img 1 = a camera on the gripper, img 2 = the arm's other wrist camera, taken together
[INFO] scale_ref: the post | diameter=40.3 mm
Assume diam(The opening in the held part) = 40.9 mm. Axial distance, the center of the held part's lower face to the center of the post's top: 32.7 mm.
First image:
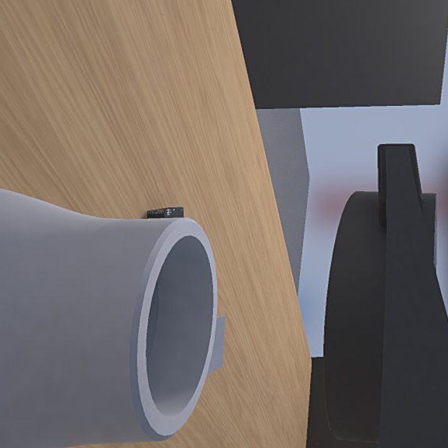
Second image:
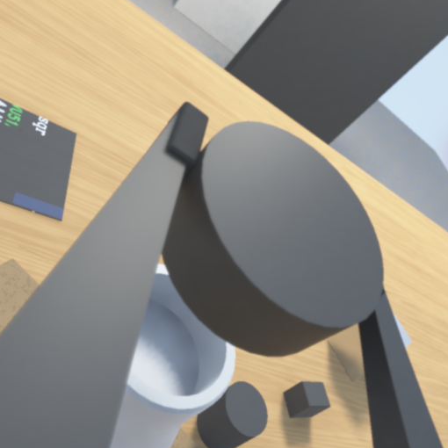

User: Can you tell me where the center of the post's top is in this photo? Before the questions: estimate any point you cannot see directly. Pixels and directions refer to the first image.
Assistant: (185, 320)
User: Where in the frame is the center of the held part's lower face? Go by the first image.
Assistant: (352, 305)
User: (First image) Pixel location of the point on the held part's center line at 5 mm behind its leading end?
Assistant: (376, 306)
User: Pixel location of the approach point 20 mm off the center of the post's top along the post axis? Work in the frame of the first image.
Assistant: (287, 316)
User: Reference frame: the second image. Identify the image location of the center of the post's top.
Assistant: (173, 329)
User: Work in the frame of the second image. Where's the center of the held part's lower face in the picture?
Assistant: (254, 252)
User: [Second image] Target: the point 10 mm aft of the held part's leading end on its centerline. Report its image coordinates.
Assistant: (283, 230)
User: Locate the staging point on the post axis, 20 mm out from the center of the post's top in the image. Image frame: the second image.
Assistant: (222, 288)
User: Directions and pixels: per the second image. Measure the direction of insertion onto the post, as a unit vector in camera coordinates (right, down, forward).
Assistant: [-0.67, 0.59, 0.45]
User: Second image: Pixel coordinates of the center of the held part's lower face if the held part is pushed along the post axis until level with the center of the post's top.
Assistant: (170, 323)
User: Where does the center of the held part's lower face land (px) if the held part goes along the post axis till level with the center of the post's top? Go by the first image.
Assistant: (186, 311)
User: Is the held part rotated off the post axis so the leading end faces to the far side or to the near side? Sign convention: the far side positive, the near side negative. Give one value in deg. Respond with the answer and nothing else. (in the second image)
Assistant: 9.5
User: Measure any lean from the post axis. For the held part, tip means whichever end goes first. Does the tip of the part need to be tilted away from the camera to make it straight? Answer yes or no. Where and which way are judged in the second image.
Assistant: no
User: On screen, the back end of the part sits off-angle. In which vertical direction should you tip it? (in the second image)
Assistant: Up
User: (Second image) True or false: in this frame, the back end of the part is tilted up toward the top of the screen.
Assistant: False
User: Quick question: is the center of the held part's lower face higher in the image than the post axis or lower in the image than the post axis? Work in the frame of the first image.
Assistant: Higher
